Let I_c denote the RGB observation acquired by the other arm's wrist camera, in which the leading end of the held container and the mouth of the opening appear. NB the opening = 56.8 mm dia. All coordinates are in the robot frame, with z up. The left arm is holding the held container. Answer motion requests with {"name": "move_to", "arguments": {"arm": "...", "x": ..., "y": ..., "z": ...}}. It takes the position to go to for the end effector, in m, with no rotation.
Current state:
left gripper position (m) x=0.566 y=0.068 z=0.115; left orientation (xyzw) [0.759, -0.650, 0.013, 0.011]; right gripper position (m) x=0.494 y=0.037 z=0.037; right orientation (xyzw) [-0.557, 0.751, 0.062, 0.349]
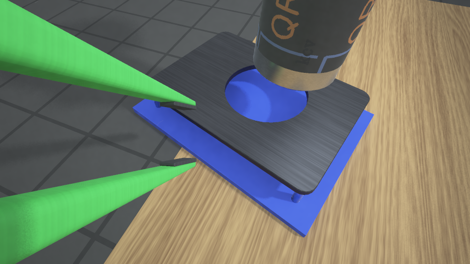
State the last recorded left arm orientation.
[0.759, -0.650, 0.013, 0.011]

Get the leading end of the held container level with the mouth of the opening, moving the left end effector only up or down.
{"name": "move_to", "arguments": {"arm": "left", "x": 0.566, "y": 0.068, "z": 0.091}}

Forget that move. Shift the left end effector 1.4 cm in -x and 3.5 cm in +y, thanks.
{"name": "move_to", "arguments": {"arm": "left", "x": 0.552, "y": 0.103, "z": 0.115}}
